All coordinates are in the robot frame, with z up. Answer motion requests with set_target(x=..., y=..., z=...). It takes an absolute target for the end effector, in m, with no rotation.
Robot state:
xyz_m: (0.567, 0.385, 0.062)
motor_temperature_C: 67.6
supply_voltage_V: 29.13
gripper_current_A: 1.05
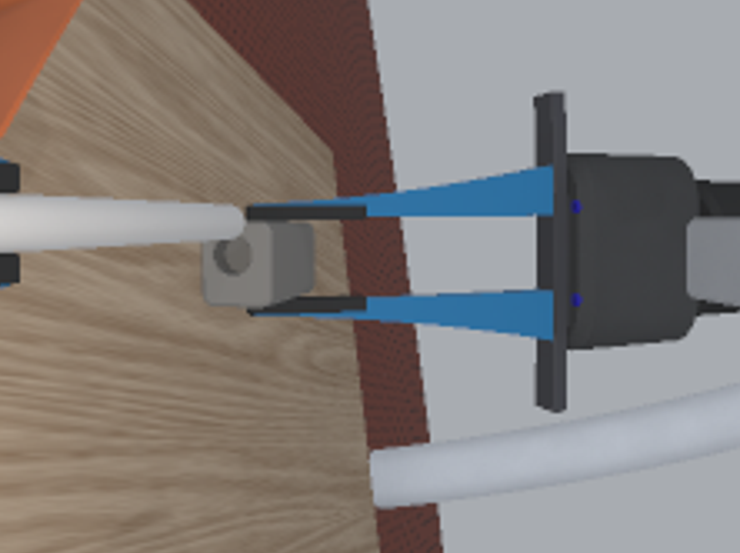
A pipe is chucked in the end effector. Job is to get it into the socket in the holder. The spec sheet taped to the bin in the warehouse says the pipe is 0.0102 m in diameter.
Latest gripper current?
1.05 A
